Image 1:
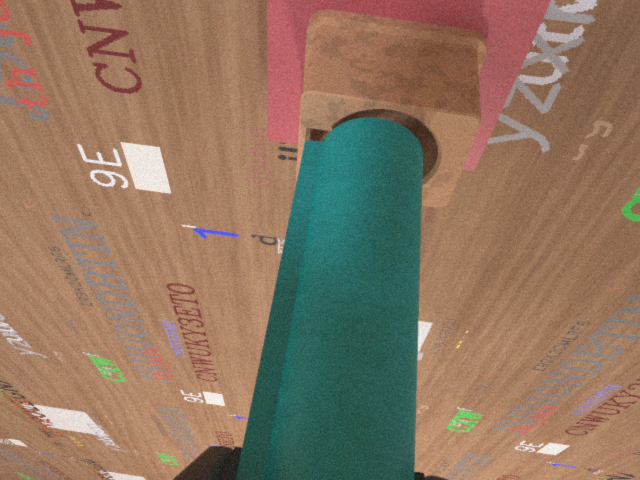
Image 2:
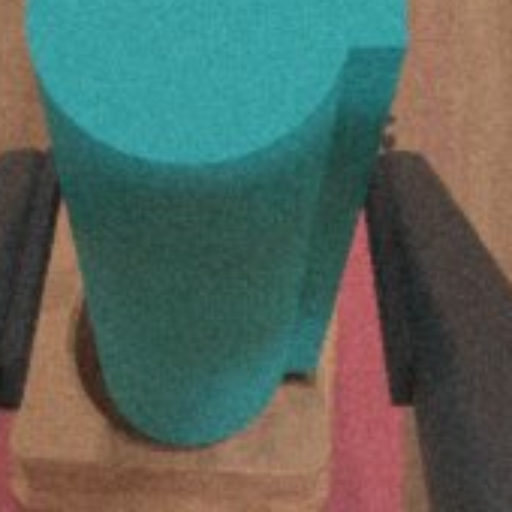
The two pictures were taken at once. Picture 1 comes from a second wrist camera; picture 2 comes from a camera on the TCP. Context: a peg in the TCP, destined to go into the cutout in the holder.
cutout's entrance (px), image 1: [380, 156]
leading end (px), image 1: [371, 156]
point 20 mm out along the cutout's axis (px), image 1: [373, 229]
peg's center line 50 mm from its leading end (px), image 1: [348, 381]
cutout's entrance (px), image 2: [178, 335]
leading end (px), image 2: [194, 348]
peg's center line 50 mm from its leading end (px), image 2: [193, 223]
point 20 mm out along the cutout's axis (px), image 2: [177, 292]
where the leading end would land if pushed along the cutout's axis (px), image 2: [194, 352]
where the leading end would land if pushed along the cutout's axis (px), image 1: [372, 148]
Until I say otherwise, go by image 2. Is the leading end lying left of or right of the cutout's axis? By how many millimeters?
right, 2 mm
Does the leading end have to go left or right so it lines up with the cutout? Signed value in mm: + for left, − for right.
2
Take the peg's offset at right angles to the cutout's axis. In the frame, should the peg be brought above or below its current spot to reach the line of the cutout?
Above
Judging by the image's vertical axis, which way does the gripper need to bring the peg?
Up
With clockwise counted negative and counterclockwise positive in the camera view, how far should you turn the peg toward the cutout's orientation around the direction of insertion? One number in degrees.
-3.4°
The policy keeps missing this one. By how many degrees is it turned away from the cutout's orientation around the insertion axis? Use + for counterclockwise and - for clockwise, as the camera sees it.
3.4°
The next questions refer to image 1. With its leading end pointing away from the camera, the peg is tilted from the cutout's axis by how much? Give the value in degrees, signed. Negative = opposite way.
0.0
